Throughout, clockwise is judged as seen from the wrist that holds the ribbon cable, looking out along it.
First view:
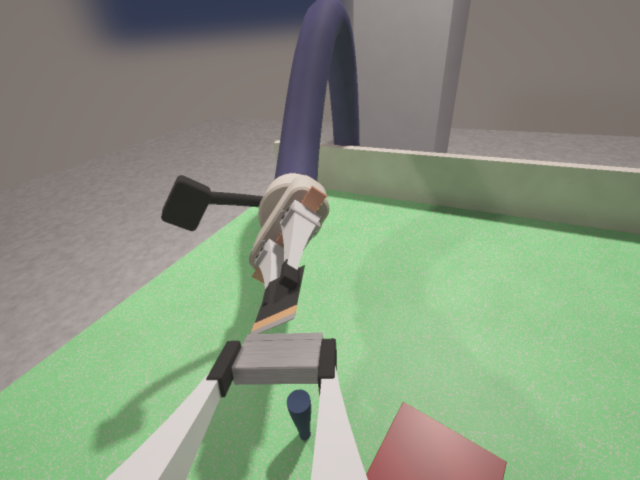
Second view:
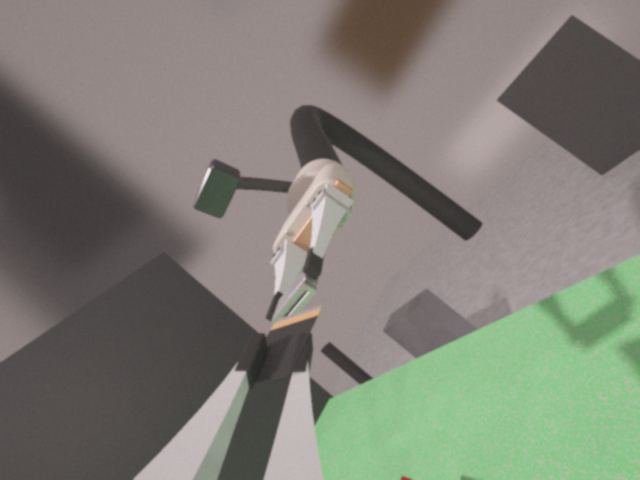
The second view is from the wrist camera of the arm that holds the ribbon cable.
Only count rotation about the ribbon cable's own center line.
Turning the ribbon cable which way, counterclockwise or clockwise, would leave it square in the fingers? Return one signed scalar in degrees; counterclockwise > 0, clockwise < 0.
-24
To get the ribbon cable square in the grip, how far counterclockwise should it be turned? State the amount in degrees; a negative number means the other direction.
-24
